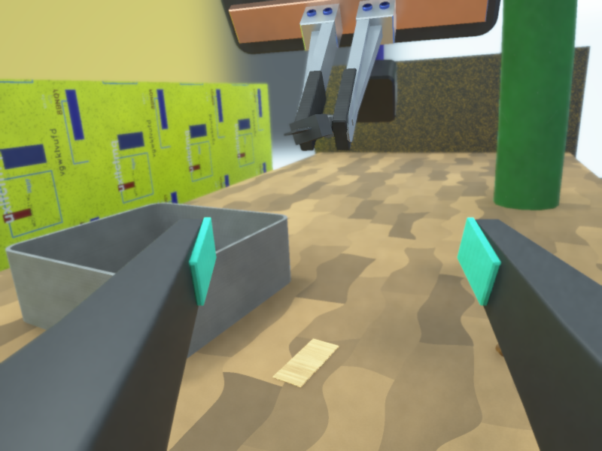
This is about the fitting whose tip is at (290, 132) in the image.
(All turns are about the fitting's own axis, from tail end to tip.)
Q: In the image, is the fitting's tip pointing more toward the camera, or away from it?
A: Toward

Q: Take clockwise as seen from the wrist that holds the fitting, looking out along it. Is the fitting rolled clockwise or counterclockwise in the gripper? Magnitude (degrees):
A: Clockwise, 17°

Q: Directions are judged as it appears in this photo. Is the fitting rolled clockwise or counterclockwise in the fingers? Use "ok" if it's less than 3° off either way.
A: Counterclockwise
